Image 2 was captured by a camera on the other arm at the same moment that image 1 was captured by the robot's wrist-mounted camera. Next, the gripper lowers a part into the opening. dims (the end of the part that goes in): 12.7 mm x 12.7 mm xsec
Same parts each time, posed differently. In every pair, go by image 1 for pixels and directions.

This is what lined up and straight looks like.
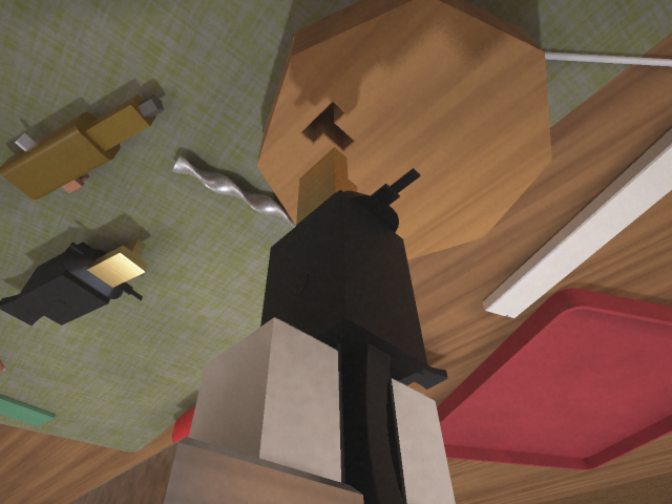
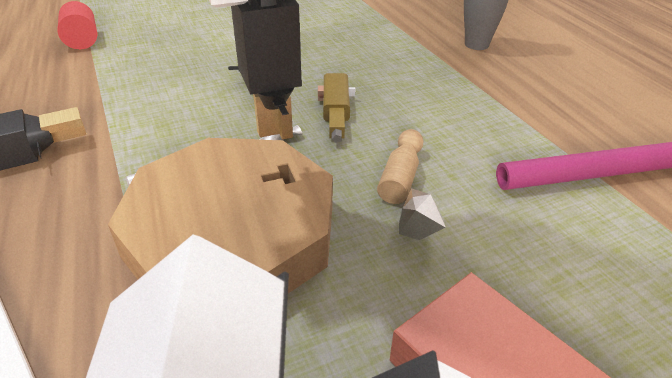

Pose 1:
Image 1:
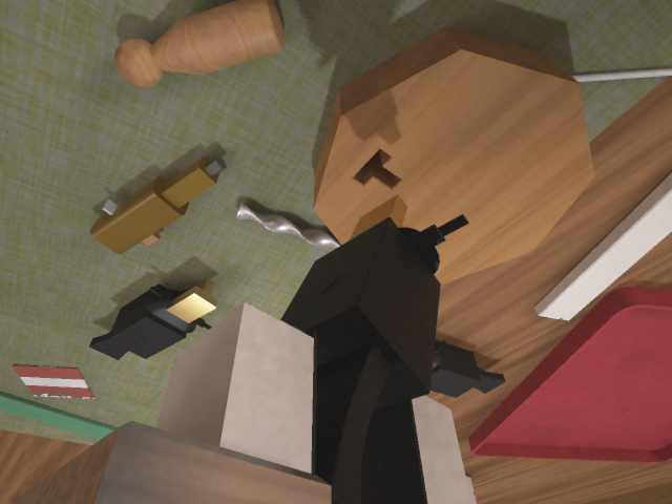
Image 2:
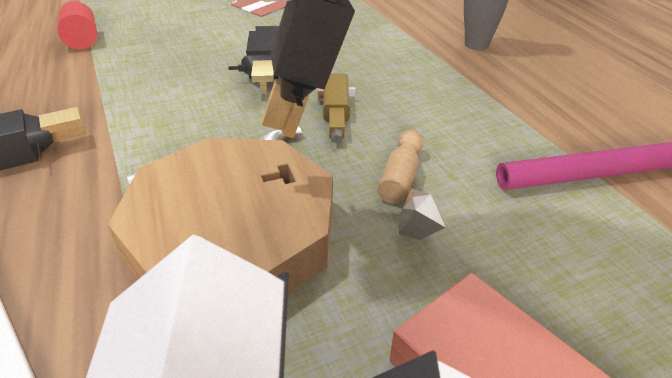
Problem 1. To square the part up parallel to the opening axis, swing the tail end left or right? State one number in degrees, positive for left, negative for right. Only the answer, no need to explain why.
-13.1
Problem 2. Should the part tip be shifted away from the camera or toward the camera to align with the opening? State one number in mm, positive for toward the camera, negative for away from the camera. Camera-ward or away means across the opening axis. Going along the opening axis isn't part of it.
-2.1
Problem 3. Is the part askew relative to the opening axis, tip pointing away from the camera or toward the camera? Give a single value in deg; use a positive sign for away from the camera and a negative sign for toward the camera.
17.0

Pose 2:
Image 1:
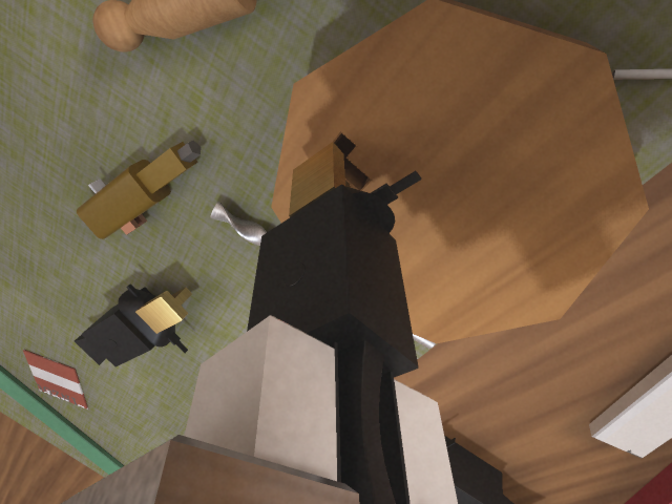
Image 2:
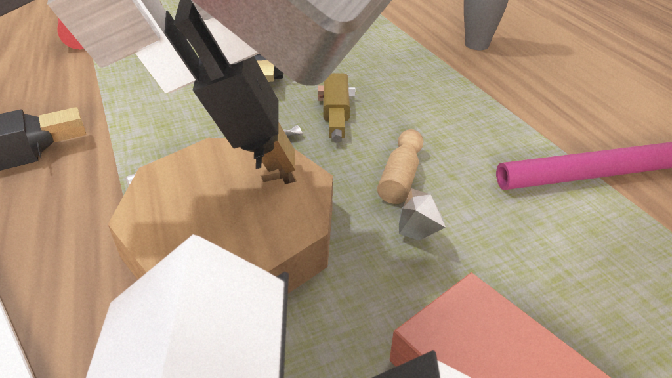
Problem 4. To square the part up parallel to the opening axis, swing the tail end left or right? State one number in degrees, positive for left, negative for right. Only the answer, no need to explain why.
17.6
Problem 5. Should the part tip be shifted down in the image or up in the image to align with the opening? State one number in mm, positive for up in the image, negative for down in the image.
-0.3
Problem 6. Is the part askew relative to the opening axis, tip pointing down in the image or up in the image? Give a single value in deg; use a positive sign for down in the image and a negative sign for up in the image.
-12.4

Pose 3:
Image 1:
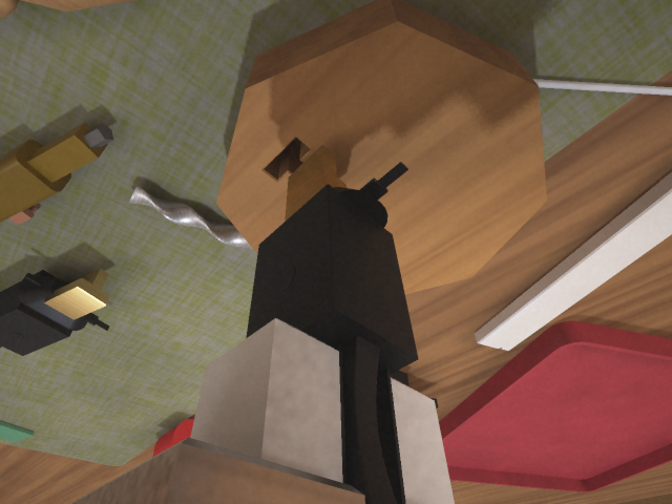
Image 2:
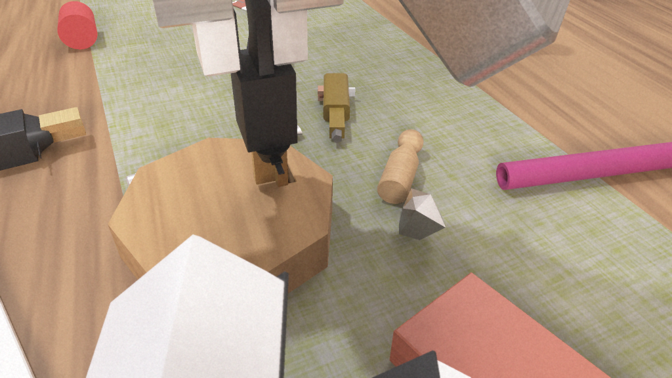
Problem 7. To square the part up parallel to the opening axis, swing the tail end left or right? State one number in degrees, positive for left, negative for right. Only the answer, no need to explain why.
1.9
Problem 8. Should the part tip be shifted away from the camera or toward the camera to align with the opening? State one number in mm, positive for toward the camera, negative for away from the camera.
-1.1
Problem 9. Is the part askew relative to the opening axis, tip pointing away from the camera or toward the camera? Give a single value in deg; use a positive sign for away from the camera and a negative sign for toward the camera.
2.5

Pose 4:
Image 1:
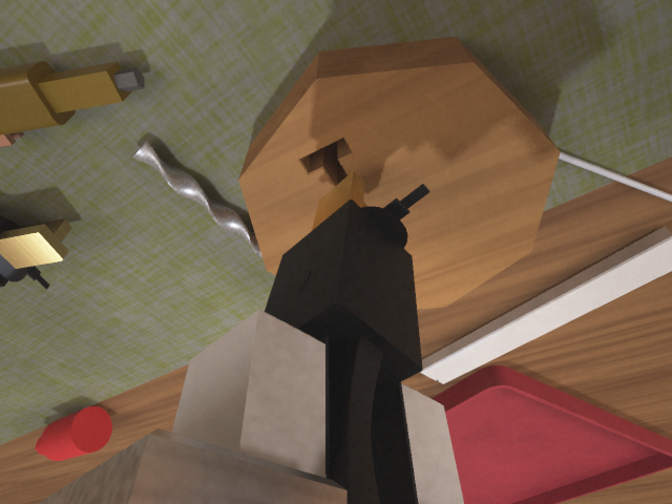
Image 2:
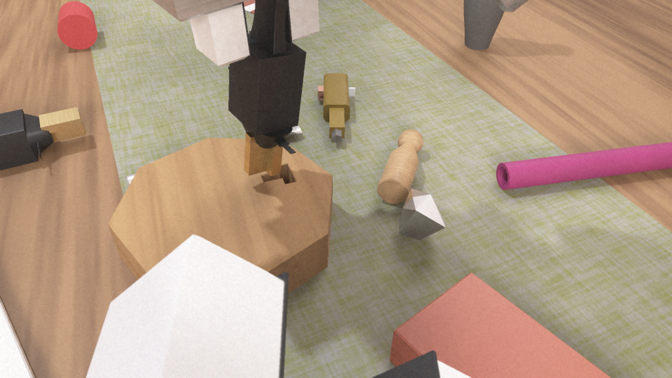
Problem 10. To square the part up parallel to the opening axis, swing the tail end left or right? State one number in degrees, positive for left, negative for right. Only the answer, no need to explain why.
-4.7
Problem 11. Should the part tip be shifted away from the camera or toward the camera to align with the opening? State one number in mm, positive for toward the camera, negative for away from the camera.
6.0
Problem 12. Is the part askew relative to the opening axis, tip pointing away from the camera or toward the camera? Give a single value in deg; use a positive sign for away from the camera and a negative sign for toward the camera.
6.9

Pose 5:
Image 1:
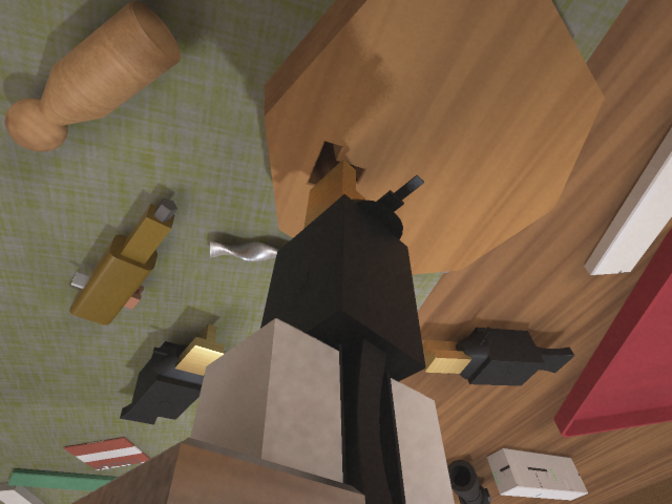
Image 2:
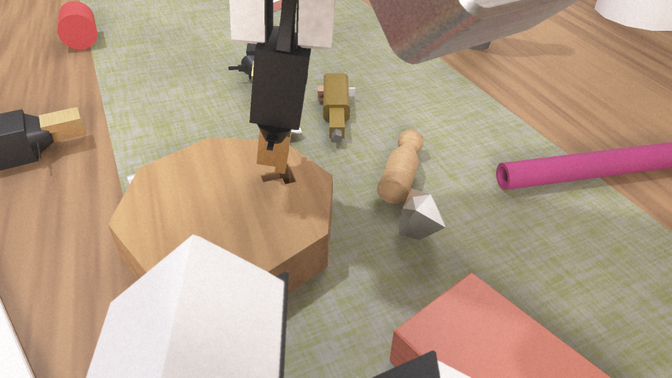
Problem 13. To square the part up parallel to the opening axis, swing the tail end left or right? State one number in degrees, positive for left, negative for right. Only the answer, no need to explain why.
-7.5
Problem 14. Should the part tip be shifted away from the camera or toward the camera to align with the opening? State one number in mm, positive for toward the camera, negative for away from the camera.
2.5
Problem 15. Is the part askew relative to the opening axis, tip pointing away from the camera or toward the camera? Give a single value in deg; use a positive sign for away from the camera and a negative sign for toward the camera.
5.3
